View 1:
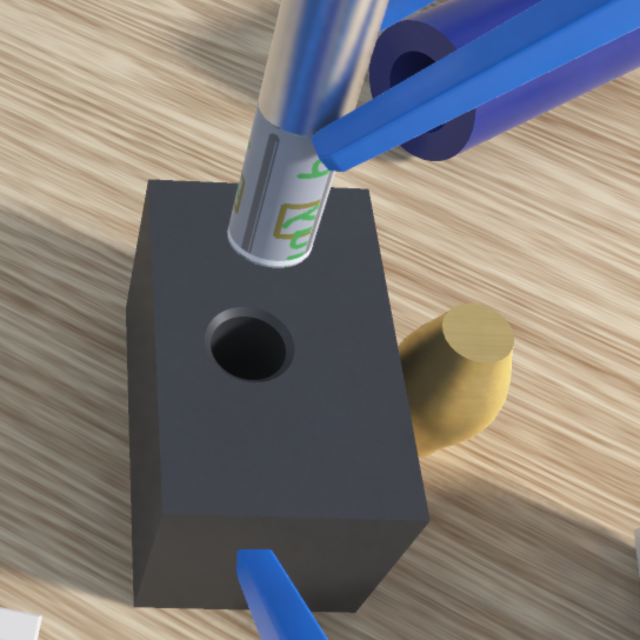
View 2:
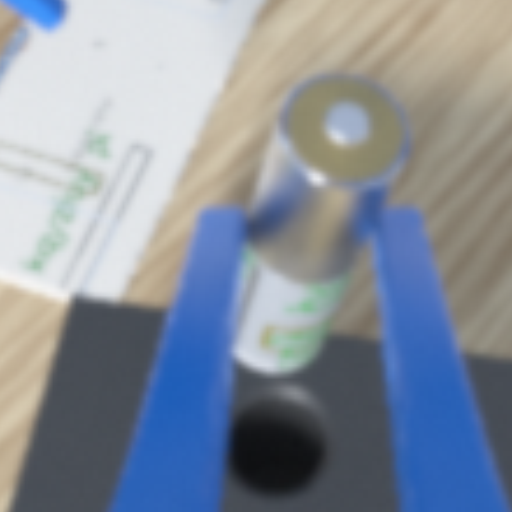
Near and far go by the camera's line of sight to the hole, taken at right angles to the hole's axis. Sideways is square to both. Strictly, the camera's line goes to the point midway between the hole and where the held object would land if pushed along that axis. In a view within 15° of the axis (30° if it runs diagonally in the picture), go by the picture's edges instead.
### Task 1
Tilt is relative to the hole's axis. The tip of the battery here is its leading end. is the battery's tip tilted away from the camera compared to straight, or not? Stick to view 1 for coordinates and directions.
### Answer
no

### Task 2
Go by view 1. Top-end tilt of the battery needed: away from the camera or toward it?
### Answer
The top end needs tilting 10.1° toward the camera.

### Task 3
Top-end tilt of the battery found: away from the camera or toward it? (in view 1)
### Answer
The top end is tilted 10.1° away from the camera.

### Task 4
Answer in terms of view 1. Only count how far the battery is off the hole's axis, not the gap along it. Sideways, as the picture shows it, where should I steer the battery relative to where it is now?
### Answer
Further right

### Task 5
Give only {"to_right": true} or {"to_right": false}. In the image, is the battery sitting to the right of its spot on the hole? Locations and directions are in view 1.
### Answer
{"to_right": false}

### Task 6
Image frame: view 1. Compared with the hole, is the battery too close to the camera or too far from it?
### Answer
Too close

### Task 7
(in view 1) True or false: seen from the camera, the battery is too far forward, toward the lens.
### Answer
True

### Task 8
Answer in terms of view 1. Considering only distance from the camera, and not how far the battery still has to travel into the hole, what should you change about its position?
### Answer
Move it farther from the camera
